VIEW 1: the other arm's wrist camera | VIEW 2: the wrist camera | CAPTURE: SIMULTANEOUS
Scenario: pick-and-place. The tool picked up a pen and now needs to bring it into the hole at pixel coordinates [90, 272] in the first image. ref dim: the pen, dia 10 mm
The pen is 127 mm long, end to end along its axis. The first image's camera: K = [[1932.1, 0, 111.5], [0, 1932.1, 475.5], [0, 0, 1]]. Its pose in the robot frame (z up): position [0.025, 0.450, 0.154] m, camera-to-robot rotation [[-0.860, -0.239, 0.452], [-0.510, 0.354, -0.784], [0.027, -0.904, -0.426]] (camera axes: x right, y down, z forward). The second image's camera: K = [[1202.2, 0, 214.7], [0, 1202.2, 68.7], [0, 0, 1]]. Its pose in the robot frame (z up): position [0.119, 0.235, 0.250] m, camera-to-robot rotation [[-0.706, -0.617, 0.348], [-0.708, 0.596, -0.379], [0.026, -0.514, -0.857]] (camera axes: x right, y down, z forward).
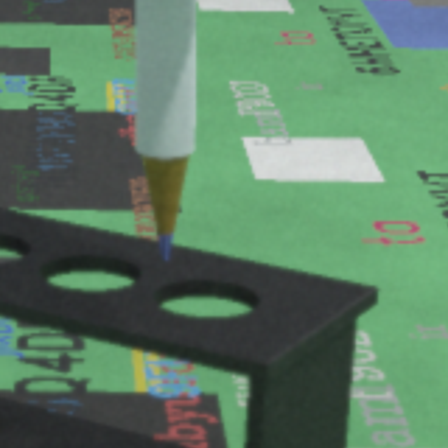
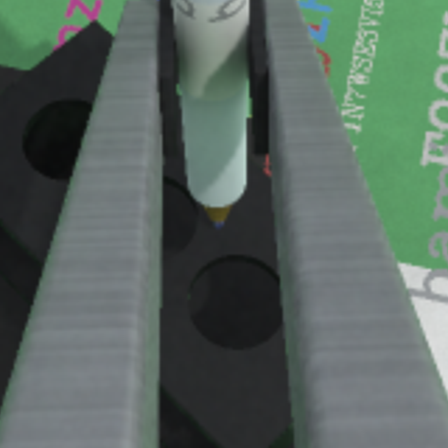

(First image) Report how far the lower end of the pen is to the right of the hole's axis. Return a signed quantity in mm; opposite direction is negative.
13
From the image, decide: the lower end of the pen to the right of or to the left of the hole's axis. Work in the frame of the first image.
right
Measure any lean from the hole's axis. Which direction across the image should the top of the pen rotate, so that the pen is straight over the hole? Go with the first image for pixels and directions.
Right
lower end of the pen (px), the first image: (165, 259)
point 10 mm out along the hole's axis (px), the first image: (92, 216)
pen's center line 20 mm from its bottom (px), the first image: (165, 147)
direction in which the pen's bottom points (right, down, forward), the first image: [0.01, 0.90, 0.44]
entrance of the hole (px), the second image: (150, 217)
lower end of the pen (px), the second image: (218, 226)
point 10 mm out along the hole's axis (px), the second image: (148, 194)
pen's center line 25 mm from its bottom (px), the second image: (216, 166)
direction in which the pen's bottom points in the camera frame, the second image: [0.02, 0.51, 0.86]
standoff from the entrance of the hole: 2 mm
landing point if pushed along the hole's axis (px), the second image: (217, 231)
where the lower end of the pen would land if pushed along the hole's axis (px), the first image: (165, 273)
